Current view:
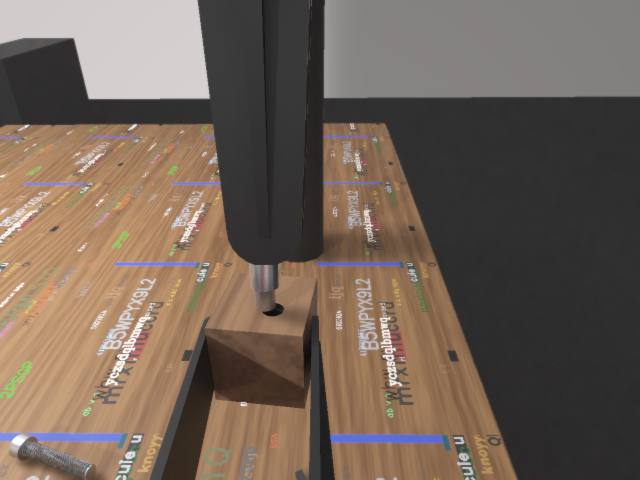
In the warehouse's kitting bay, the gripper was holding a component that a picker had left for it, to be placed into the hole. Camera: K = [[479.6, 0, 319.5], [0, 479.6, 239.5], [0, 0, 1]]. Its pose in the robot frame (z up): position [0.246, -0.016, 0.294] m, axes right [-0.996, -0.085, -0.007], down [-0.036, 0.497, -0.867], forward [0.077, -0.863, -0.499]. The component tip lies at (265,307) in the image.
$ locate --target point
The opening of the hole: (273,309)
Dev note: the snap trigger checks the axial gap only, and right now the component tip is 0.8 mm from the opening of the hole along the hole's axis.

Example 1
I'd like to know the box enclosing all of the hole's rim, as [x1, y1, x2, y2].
[262, 303, 284, 316]
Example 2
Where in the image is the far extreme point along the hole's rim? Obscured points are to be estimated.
(272,303)
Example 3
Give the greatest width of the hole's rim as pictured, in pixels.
22 px
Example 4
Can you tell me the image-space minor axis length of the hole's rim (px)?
13 px
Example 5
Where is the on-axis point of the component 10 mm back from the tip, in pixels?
(264,277)
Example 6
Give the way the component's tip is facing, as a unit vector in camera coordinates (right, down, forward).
[0.01, 0.96, 0.28]
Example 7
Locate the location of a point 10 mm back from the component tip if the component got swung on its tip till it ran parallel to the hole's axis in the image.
(263,280)
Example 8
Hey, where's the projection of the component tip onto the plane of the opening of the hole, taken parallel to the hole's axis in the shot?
(265,309)
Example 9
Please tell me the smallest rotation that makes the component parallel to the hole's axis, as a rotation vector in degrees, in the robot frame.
[-13, -1, 0]
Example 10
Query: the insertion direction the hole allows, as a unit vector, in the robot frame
[0.00, 0.01, -1.00]
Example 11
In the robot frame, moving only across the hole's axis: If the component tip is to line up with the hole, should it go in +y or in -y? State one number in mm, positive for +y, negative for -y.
0
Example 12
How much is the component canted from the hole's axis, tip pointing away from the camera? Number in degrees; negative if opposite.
-13
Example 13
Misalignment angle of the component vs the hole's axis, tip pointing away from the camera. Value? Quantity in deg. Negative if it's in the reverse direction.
-13
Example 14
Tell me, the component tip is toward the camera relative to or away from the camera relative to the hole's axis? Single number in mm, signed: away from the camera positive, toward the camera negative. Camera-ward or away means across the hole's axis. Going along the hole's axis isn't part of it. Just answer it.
0
